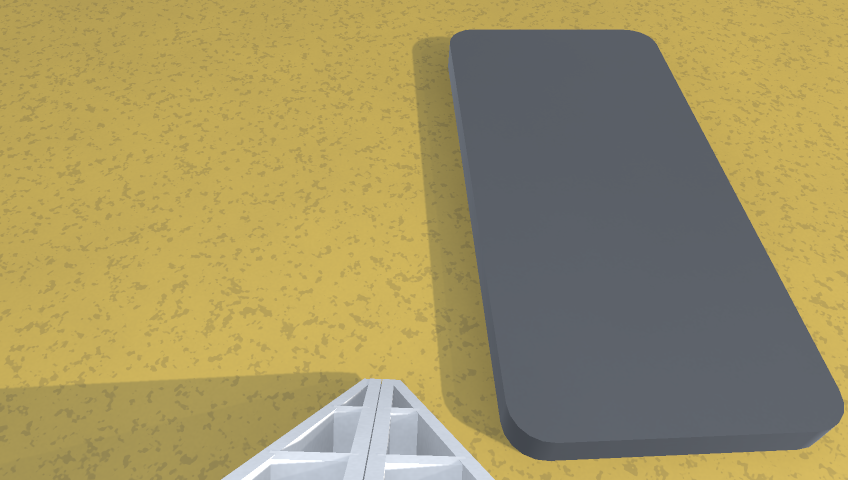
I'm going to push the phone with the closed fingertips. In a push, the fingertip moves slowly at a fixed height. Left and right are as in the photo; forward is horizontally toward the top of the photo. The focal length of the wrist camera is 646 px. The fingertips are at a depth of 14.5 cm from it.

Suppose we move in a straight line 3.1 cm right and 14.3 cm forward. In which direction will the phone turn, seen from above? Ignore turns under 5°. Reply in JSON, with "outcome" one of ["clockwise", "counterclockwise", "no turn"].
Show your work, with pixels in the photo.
The push goes from [381, 395] to [481, 43].
In the photo, it goes mostly up.
The center of mass is at [596, 189].
The push's line passes left of the center of mass.
Pushing up, left of the center of mass, turns it clockwise.
Answer: {"outcome": "clockwise"}

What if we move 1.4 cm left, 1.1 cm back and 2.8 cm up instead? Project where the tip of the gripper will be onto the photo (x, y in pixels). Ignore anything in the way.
[300, 374]
